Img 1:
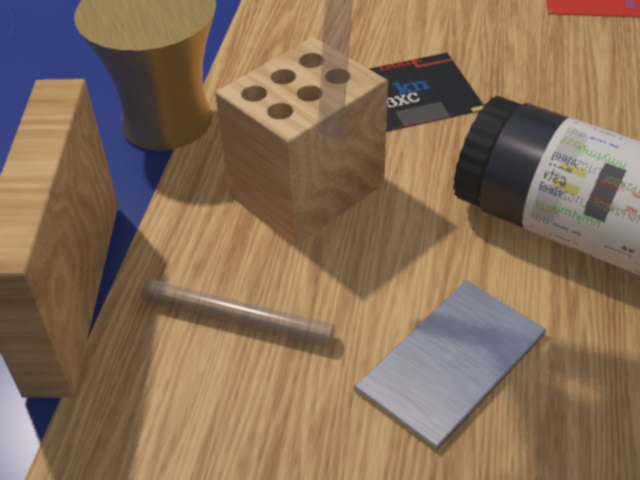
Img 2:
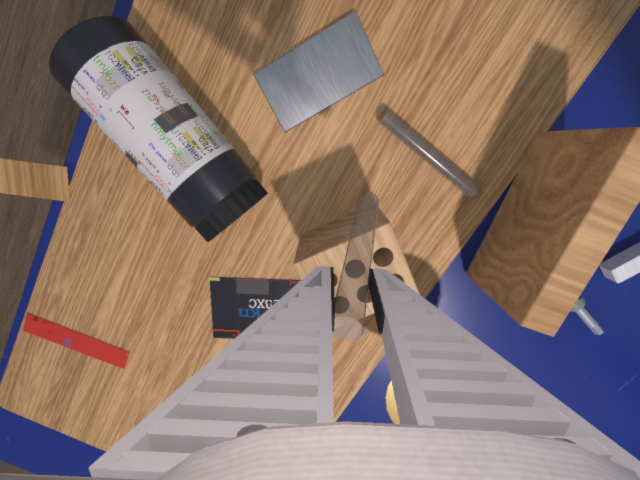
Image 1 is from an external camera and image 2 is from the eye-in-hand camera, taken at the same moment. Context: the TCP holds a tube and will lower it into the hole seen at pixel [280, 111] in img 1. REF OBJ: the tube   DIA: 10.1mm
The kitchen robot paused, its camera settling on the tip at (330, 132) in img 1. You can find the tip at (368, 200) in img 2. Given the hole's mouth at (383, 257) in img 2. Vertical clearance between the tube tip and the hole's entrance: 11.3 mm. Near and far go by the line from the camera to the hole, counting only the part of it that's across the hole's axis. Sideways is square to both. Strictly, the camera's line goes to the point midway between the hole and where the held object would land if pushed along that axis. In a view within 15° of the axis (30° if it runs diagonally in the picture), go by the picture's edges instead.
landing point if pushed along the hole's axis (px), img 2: (366, 197)
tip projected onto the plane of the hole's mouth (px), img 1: (330, 154)
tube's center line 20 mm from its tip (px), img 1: (333, 83)
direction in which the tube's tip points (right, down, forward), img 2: [0.20, -0.53, 0.82]
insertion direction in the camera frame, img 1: [0.03, 0.69, 0.73]
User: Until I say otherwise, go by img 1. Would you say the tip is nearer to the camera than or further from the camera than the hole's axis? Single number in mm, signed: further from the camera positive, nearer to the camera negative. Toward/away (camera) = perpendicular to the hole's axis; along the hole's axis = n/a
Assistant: -29.4
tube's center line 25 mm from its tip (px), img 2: (364, 225)
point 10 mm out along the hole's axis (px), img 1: (278, 92)
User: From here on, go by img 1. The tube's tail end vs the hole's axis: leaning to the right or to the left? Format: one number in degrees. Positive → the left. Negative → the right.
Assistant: -6
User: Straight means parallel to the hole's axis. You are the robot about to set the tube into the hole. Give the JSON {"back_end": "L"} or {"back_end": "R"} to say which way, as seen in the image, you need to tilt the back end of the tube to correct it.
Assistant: {"back_end": "L"}
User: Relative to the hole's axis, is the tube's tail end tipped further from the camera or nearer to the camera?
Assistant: further
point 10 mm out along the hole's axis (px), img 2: (386, 263)
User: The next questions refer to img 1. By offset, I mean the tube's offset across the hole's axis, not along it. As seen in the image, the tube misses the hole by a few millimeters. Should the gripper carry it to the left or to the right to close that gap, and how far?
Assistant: To the left, 19.9 mm
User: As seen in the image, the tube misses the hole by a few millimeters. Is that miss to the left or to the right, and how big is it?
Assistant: To the right, 19.9 mm
